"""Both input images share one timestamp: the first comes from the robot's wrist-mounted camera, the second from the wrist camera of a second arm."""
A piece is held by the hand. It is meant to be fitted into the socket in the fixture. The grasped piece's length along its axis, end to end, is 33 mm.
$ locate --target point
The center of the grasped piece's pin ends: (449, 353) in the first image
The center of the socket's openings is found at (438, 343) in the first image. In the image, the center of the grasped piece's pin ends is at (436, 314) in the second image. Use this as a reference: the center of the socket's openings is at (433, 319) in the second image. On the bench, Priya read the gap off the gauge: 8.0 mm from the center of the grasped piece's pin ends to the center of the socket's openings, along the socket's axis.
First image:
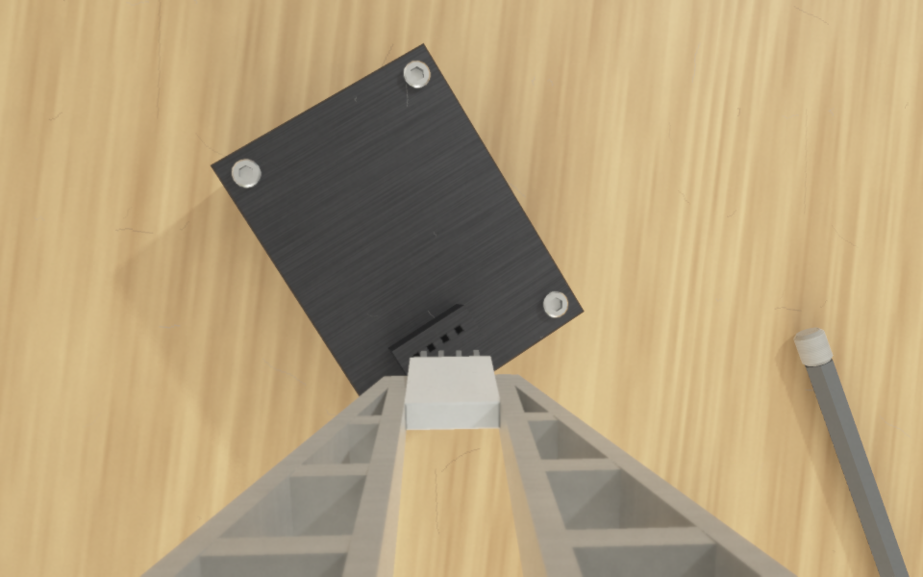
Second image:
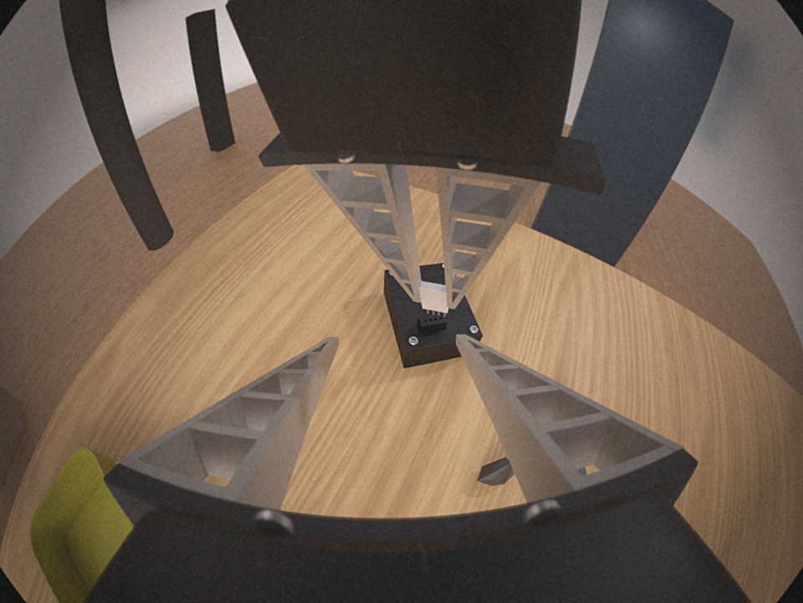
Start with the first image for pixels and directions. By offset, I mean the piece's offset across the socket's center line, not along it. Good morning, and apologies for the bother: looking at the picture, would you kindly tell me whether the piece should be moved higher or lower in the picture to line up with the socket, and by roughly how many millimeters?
Higher, by 1 mm
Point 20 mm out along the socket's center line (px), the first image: (455, 351)
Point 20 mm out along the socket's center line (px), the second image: (438, 300)
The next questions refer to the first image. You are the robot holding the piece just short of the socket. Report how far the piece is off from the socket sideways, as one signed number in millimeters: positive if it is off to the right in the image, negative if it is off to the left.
+1 mm
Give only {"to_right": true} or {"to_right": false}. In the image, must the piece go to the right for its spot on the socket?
{"to_right": false}
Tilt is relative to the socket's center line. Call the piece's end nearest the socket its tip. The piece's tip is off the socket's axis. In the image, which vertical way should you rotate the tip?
Down
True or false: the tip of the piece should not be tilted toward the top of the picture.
True
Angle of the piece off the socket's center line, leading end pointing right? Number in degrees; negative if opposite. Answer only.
9
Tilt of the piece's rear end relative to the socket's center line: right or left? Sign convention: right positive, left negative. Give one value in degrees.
-9
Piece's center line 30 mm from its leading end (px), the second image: (434, 289)
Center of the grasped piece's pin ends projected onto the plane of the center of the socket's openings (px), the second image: (434, 321)
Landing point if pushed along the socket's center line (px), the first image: (443, 349)
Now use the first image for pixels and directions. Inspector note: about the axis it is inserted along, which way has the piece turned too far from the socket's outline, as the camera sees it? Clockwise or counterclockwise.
clockwise
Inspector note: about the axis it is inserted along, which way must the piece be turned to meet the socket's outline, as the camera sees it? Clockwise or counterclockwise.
counterclockwise
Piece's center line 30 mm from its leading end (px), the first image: (452, 409)
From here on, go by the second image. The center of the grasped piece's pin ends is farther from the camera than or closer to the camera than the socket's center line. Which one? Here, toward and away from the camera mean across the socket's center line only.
Closer
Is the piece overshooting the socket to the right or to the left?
right
